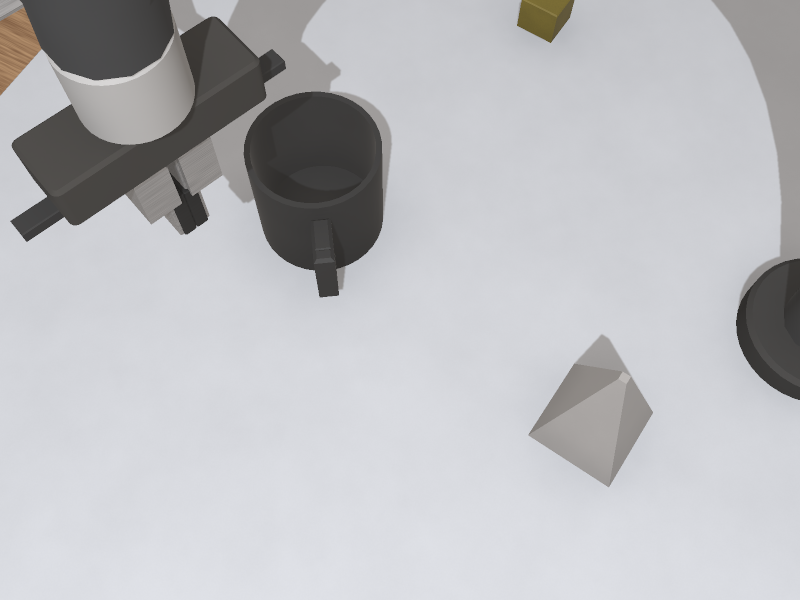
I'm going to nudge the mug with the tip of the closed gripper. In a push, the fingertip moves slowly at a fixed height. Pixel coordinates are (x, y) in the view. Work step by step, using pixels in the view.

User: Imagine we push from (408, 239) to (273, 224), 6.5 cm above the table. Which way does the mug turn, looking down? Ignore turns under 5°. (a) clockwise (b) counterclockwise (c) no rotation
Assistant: Center of mass: (319, 198)
Looking along the push, its line passes 3.9 cm left of the center of mass.
Pushing on the left turns it clockwise.
Answer: a
